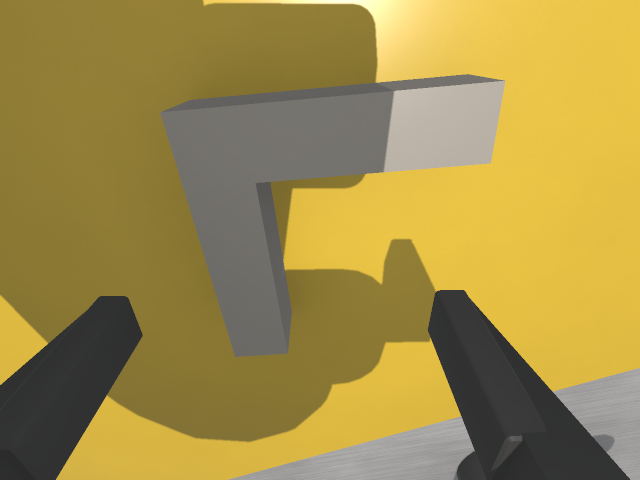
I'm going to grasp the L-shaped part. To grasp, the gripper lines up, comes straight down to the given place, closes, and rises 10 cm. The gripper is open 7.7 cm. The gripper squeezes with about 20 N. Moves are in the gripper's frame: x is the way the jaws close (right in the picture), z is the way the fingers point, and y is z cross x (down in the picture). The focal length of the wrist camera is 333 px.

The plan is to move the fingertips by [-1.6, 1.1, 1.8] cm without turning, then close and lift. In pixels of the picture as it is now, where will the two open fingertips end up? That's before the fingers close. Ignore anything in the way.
[122, 305] and [359, 301]

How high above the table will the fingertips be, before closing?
2.5 cm

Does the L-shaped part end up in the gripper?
No.
